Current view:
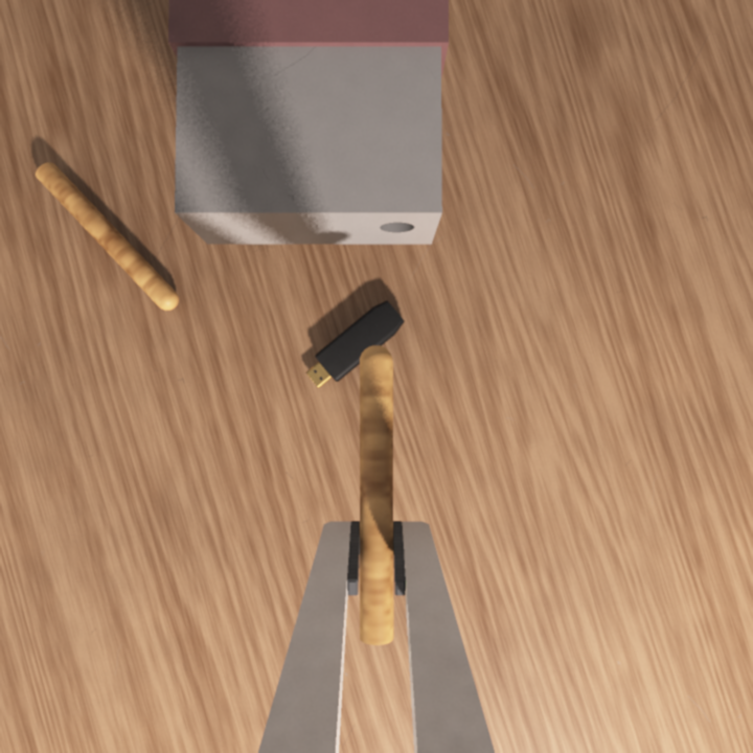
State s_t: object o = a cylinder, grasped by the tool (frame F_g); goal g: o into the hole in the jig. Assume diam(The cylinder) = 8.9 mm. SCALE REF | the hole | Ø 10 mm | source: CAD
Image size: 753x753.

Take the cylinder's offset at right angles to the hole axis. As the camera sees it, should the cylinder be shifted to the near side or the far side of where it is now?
the far side
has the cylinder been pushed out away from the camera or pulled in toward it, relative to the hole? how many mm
pulled in toward the camera, 11 mm
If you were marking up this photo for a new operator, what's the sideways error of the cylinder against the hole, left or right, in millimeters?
Left, 6 mm
